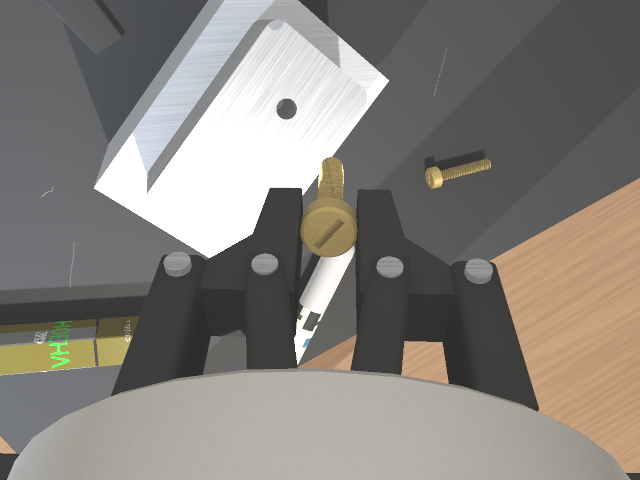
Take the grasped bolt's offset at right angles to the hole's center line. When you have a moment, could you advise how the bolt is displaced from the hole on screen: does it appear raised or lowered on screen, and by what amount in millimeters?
Lowered, 8.3 mm

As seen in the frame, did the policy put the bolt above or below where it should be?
Below

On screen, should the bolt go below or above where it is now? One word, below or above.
above

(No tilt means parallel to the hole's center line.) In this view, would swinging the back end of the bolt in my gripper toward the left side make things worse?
Yes

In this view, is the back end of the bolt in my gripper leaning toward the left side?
Yes

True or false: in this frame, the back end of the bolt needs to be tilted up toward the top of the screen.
True

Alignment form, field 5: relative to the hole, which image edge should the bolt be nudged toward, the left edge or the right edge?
Left edge

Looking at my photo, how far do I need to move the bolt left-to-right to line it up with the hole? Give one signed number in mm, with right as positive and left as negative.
-1.9 mm
